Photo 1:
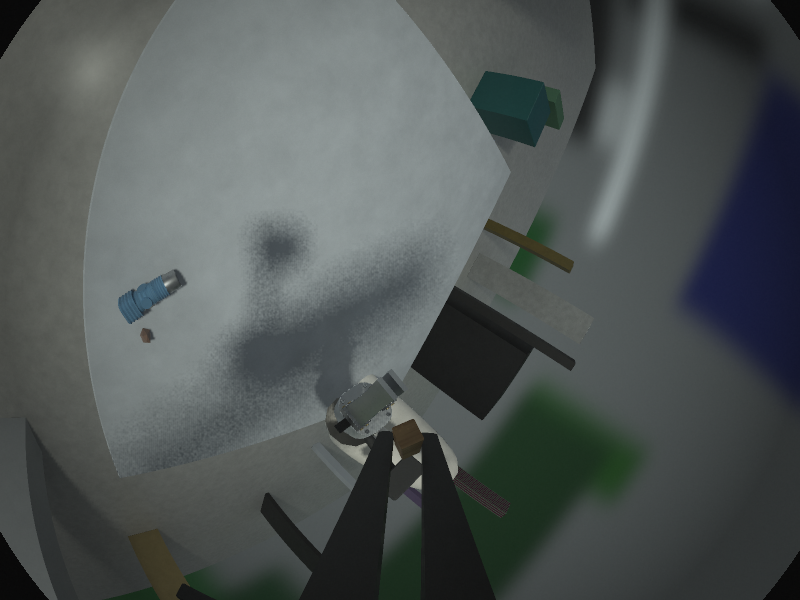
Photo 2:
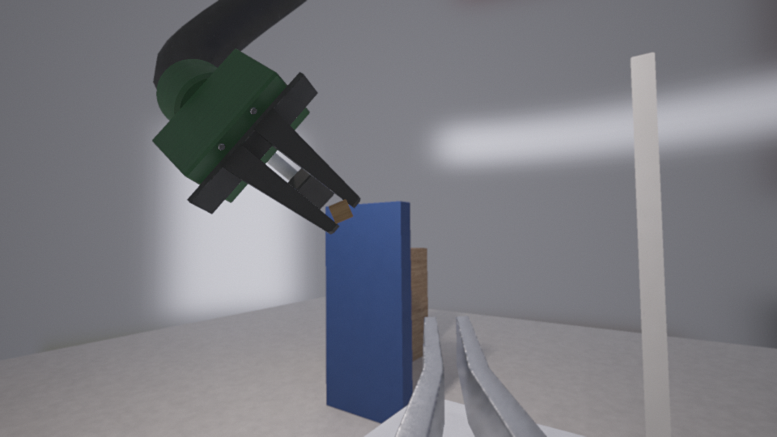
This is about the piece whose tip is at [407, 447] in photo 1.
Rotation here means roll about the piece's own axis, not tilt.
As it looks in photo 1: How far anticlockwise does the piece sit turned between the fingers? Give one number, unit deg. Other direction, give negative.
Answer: +27
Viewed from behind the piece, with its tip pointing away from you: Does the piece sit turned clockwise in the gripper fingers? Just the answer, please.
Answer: No
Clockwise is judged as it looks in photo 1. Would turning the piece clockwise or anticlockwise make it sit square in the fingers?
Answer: Clockwise
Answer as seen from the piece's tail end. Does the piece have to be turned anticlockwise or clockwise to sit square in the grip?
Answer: Clockwise
